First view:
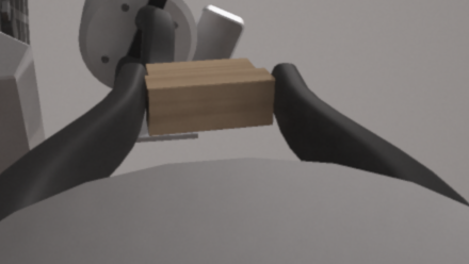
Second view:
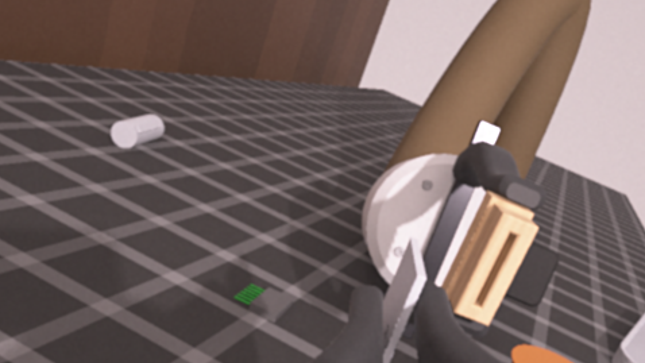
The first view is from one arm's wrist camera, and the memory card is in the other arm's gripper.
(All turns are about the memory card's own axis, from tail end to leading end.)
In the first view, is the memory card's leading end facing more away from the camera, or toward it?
toward
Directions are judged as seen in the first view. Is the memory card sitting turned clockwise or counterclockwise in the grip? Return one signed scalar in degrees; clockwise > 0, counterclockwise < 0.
-21
